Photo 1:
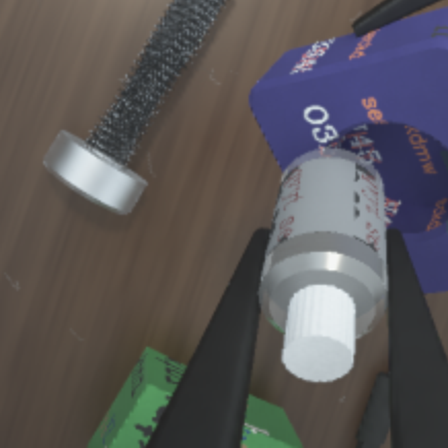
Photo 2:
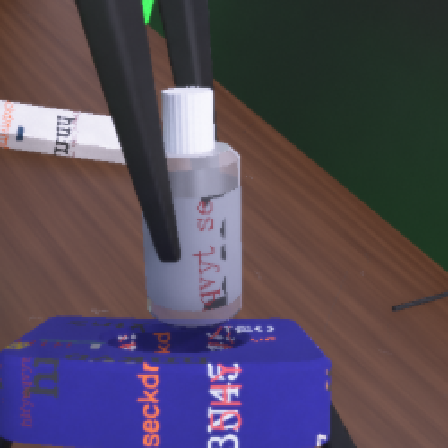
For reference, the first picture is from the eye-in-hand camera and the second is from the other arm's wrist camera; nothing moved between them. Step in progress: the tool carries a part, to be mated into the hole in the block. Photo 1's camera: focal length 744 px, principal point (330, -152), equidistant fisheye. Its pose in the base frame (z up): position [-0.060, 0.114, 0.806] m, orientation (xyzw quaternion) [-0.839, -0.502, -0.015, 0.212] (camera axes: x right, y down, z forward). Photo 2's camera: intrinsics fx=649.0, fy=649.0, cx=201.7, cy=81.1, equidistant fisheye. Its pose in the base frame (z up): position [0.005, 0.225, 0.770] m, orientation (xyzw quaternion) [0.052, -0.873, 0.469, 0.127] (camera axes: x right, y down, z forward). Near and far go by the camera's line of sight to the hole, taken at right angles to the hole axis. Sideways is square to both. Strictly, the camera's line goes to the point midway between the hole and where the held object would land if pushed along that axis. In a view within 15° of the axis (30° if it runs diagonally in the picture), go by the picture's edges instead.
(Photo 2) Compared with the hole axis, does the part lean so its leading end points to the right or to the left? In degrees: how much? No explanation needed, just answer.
right, 2°
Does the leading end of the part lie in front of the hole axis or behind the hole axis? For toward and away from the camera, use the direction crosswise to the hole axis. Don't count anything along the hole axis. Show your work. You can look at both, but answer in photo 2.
Photo 2: leading end at (195, 312), hole at (175, 337)
Photo 1: leading end at (331, 187), hole at (392, 185)
Let g be the gap along the axis, d the offset away from photo 2's camera, and s the offset to the right in photo 2
s ≈ 4.3 mm
In photo 2 it looks 5.6 mm out along the axis: 0.98 g + 0.19 d = 5.6
In photo 1 it looks -10.9 mm across the axis (right is positive): -0.73 d - 0.69 s = -10.9
Solving: g = 3.6 mm, d = 10.9 mm
So: behind
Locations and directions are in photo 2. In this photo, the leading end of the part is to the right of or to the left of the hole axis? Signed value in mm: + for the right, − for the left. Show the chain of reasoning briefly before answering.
Leading end at (195, 312), hole at (175, 337)
Gap along the axis ≈ 3.6 mm
Pushed straight in, it lands at (195, 328)
Its miss has a component of 20.2 px to the right
Scale that way ≈ 4.66 px/mm
Offset = 20.2 / 4.66 = 4.3 mm
So: +4.3
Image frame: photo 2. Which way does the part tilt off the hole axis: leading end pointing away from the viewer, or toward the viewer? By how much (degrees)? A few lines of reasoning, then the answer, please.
If it were straight, the part would be seen about 81° from end-on
It's seen about 63° from end-on
Its rear end leans 81 - 63 = 18° toward the viewer, so its leading end points away from the viewer
So: away, 18°
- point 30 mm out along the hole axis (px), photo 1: (343, 283)
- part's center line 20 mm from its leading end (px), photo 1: (327, 244)
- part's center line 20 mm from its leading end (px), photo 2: (192, 229)
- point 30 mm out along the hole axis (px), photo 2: (175, 194)
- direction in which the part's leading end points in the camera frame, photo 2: [0.03, 0.99, 0.12]
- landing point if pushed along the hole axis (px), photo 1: (337, 177)
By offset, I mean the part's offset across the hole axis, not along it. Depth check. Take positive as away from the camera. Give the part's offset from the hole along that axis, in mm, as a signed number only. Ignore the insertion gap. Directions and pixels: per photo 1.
+4.9
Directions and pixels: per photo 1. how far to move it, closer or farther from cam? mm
closer, 4.9 mm
